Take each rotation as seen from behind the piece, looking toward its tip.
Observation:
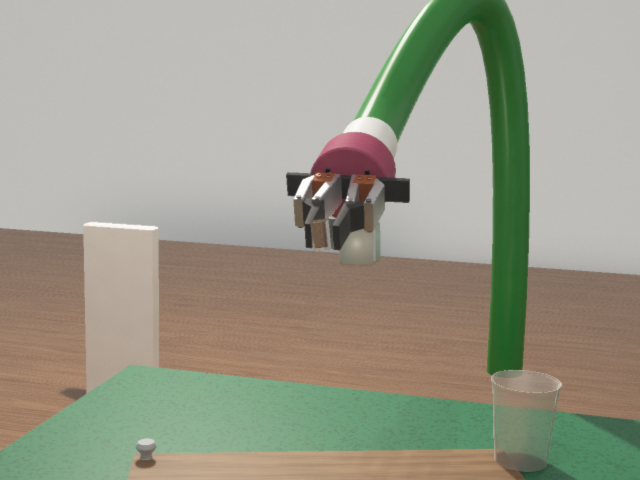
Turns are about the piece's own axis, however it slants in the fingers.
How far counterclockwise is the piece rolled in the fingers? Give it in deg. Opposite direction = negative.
-10.0
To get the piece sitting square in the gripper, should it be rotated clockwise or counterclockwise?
counterclockwise
